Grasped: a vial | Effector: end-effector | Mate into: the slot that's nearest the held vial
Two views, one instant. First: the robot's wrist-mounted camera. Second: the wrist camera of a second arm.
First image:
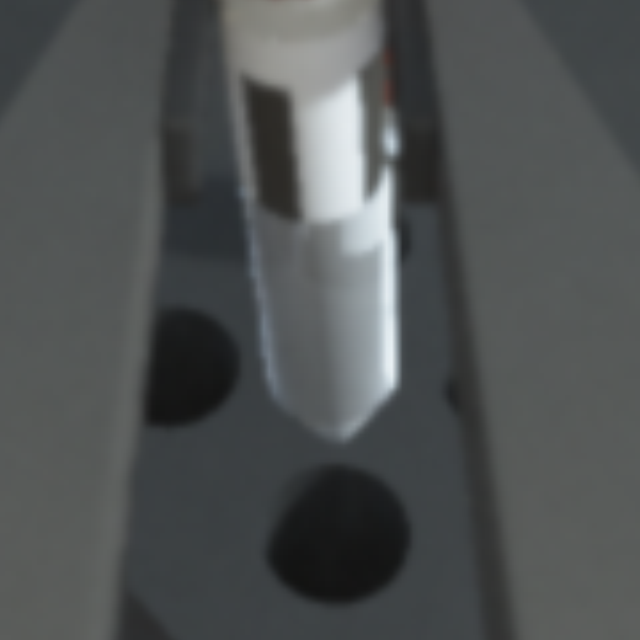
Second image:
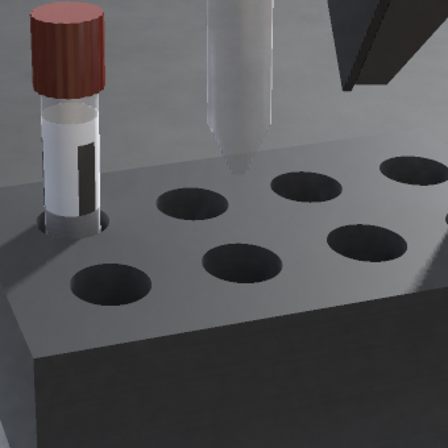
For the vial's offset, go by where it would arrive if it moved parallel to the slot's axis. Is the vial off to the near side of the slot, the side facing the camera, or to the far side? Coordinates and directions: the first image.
far
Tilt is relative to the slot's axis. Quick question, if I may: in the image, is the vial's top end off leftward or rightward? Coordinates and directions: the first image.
It is off 3.2° leftward.
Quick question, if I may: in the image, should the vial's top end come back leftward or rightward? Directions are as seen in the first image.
It should come back 3.2° rightward.
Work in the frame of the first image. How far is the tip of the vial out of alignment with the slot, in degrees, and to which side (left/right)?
3.2 degrees, right
